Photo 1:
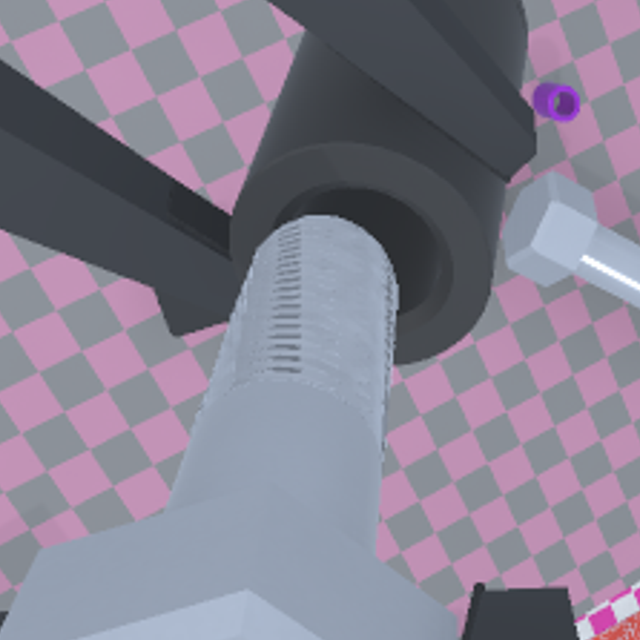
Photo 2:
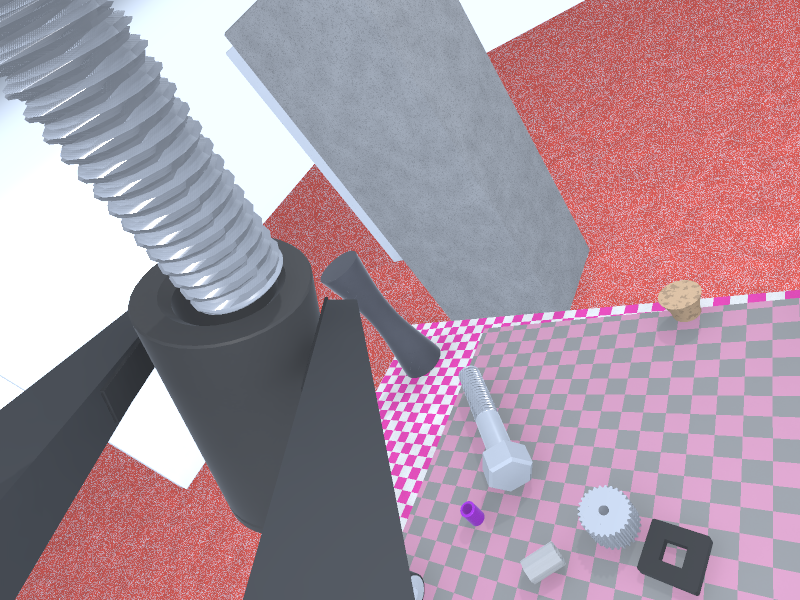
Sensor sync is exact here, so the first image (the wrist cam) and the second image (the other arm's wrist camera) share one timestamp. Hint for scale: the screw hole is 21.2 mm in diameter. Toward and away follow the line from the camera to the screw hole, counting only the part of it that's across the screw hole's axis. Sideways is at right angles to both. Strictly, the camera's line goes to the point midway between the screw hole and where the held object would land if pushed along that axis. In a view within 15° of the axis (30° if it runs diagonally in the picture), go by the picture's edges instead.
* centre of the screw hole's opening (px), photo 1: [362, 263]
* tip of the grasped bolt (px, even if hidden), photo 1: [325, 283]
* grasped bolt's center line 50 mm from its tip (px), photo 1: [293, 433]
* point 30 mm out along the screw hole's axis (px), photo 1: [326, 397]
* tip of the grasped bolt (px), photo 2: [239, 278]
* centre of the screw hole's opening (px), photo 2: [222, 283]
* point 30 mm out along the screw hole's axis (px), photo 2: [173, 138]
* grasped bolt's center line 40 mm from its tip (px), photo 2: [87, 79]
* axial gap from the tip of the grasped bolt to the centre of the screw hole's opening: 2.7 mm
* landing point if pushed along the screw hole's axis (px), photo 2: [242, 289]
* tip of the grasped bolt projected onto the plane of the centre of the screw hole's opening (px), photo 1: [328, 272]

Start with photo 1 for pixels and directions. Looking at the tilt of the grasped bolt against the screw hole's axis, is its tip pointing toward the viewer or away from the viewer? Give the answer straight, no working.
away

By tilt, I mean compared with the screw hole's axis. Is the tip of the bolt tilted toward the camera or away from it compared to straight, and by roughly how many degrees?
Away from the camera, 17°

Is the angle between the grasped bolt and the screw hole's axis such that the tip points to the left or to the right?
left

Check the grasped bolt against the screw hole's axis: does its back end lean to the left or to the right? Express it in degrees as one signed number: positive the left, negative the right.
-2

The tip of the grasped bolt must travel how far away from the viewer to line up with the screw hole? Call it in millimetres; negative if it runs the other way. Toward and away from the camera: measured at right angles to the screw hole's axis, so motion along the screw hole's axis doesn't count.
-3.3

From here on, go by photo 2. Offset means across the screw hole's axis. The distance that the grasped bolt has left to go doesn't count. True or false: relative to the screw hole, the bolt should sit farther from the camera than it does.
True

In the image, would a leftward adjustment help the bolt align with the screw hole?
Yes

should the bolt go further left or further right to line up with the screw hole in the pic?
further left
